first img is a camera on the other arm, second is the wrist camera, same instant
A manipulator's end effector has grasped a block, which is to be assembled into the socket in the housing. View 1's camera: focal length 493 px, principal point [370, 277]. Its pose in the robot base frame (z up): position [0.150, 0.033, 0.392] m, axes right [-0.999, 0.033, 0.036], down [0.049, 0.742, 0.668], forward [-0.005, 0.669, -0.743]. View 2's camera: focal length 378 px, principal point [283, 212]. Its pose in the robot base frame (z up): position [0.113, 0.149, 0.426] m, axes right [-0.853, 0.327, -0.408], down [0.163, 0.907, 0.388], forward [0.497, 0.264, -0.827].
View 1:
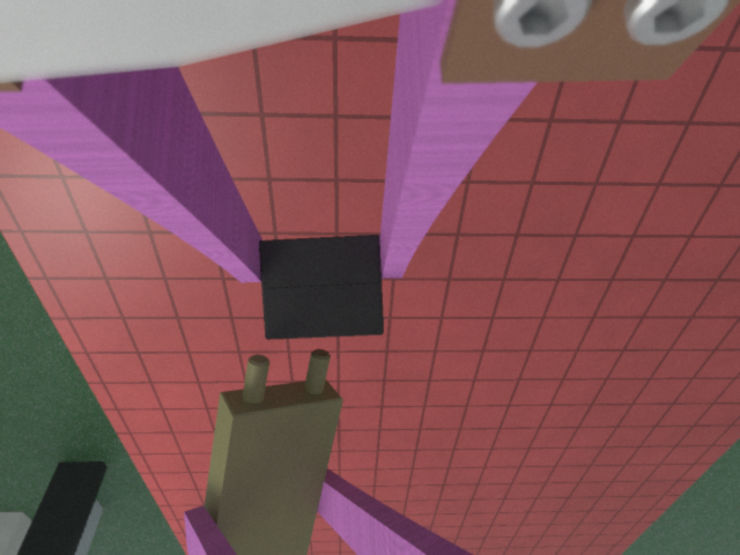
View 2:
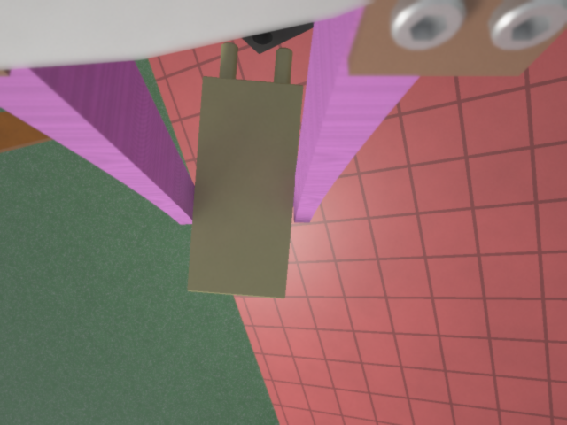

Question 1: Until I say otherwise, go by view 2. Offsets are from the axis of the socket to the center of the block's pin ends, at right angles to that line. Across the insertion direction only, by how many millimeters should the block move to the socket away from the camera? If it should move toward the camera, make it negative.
-3.3 mm
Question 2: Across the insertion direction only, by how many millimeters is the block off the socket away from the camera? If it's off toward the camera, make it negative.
+3.3 mm
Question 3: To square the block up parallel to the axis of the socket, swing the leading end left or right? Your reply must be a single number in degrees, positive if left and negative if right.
+5.5
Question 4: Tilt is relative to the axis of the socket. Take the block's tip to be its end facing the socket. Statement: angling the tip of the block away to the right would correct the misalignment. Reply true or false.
false
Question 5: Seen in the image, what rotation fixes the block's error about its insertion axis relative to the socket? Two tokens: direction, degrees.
anticlockwise 35.2
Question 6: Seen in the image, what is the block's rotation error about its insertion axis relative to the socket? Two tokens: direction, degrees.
clockwise 35.2
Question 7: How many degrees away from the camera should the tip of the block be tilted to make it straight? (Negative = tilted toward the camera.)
19.3°
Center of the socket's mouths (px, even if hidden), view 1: [326, 332]
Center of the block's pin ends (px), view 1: [291, 355]
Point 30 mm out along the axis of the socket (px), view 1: [333, 445]
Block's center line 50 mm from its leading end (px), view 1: [262, 509]
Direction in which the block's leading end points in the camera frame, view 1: [0.22, -0.93, -0.31]
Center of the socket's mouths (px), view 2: [284, 26]
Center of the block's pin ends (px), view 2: [257, 47]
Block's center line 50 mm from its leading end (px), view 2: [244, 206]
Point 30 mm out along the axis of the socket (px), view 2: [287, 112]
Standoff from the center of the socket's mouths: 5.1 mm
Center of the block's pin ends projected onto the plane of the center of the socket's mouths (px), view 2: [257, 33]
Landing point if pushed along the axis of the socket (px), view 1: [290, 335]
